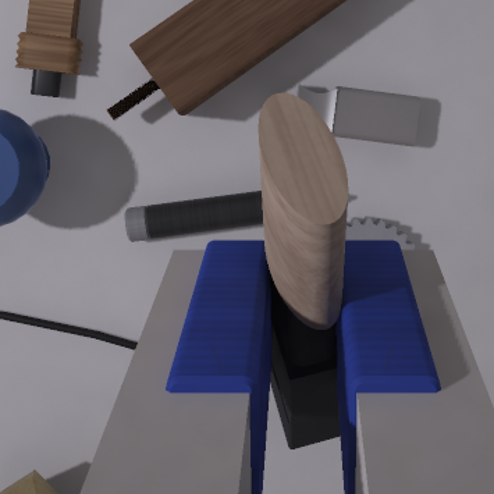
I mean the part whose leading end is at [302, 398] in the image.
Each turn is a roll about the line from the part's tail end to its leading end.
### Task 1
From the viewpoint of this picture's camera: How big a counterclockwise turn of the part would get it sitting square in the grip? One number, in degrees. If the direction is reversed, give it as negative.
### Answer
-16
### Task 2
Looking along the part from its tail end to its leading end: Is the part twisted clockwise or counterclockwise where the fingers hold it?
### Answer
counterclockwise
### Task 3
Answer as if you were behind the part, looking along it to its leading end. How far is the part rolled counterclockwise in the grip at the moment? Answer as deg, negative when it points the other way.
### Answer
16
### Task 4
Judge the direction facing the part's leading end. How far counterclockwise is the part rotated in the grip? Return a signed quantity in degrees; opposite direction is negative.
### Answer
-16
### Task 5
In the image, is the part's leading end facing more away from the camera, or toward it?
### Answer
away
